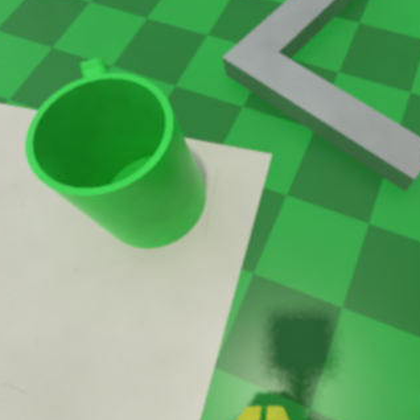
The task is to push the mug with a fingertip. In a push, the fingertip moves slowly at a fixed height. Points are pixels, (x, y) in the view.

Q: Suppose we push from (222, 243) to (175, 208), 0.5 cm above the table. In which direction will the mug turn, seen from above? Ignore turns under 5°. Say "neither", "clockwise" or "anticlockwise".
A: neither
